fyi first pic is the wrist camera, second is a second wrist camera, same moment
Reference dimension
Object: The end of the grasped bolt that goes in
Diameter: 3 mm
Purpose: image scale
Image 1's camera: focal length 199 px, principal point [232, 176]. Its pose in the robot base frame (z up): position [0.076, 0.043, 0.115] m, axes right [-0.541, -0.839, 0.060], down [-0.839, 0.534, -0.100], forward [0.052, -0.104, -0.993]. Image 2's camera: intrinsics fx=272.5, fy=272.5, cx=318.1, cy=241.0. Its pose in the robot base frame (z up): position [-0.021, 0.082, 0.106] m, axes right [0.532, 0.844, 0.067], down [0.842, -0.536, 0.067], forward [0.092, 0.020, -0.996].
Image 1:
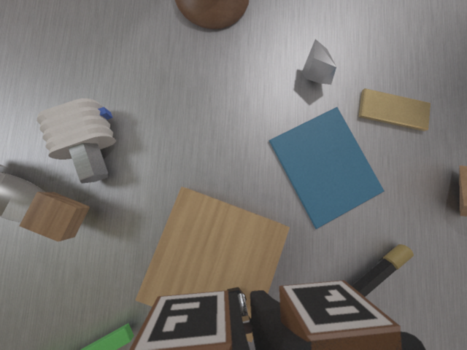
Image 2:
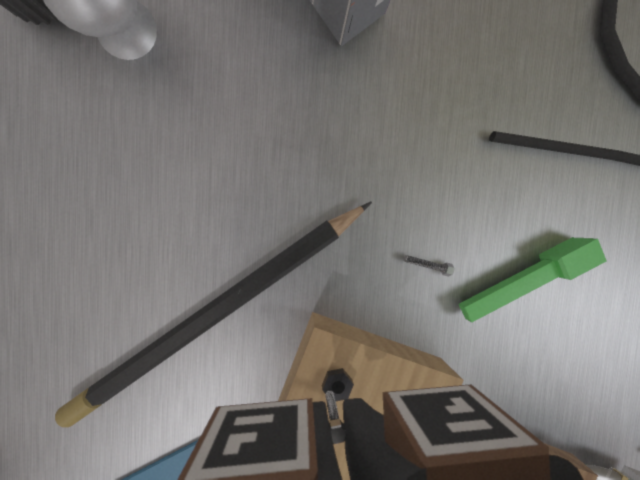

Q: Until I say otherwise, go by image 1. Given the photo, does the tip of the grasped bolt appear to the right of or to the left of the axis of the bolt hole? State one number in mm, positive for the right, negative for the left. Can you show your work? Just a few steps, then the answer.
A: Tip at [241, 296], bolt hole at [234, 301]
Gap along the axis ≈ 0.2 mm
Pushed straight in, it lands at [241, 296]
Its miss has a component of 7.0 px to the right
Scale that way ≈ 2.19 px/mm
Offset = 7.0 / 2.19 = 3.2 mm
Answer: 3.2

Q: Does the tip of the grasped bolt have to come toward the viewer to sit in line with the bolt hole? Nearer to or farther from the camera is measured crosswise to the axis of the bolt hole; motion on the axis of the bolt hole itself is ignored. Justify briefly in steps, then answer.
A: Image 1: tip at [241, 296], bolt hole at [234, 301]
Image 2: tip at [329, 394], bolt hole at [338, 387]
Let g be the gap along the axis, d the offset away from image 1's camera, and s the offset to the right in image 1
s ≈ 3.2 mm
In image 1 it looks -1.6 mm out along the axis: 0.45 g + 0.89 d - 0.03 s = -1.6
In image 2 it looks 1.5 mm out along the axis: 0.54 g - 0.84 d - 0.05 s = 1.5
Solving: g = 0.2 mm, d = -1.8 mm
Answer: No

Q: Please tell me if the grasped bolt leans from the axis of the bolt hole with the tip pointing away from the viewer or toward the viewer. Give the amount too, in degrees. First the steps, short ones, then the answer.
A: Tip at [241, 296]
10 mm back along its center line: [243, 310]
If it were straight, that would be at [243, 308]
The difference has a component of 2.1 px away from the viewer
At about 2.58 px/mm, that's 2.1 / 2.58 = 0.8 mm
Its back end leans asin(0.8 / 10) = 5° that way, so its tip points toward the viewer
Answer: 5° toward
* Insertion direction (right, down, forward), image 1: [-0.06, 0.10, 0.99]
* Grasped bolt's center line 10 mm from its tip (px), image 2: [333, 413]
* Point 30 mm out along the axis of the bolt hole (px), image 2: [356, 467]
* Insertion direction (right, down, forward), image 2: [-0.07, -0.07, 1.00]
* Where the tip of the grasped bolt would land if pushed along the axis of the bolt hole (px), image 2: [329, 394]
